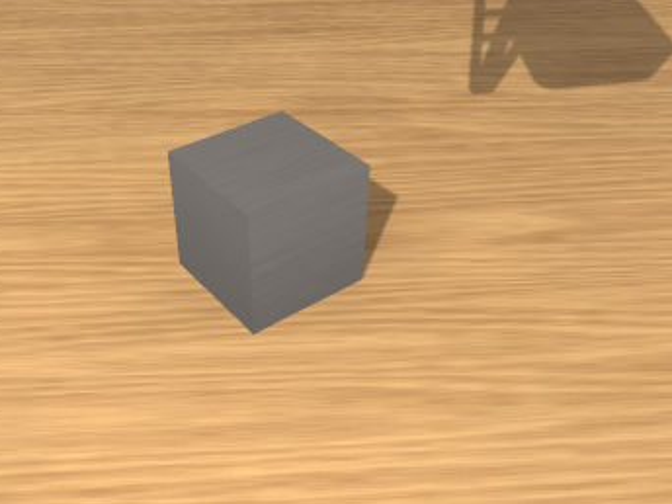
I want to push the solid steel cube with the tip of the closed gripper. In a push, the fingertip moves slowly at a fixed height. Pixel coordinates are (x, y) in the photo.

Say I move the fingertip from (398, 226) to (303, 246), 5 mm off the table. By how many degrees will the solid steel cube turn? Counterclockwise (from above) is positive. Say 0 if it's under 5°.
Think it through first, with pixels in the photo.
In the photo, it goes mostly left.
The center of mass is at (268, 217). Projected to the push's height, it's at (269, 255).
The push's line passes through the center of mass.
Pushing left, through the center of mass, slides it with almost no turn.
Answer: 0
